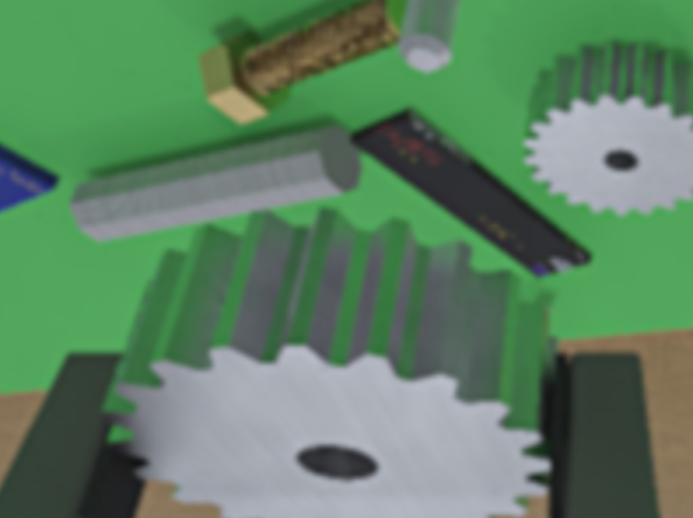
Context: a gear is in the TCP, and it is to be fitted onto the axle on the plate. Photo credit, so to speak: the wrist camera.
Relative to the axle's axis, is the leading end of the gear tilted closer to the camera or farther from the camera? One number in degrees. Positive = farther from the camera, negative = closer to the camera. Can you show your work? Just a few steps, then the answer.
Leading end at (361, 338)
10 mm back along its center line: (348, 405)
If it were straight, that would be at (347, 409)
The difference has a component of 3.9 px closer to the camera
At about 2.71 px/mm, that's 3.9 / 2.71 = 1.4 mm
Its tail end leans asin(1.4 / 10) = 8° that way, so its leading end points farther from the camera
=> +8
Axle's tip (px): (422, 60)
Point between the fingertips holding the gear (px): (360, 370)
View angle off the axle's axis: 50 degrees
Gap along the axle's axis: 46.6 mm
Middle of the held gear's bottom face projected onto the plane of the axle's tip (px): (415, 63)
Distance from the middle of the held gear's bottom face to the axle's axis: 1.6 mm
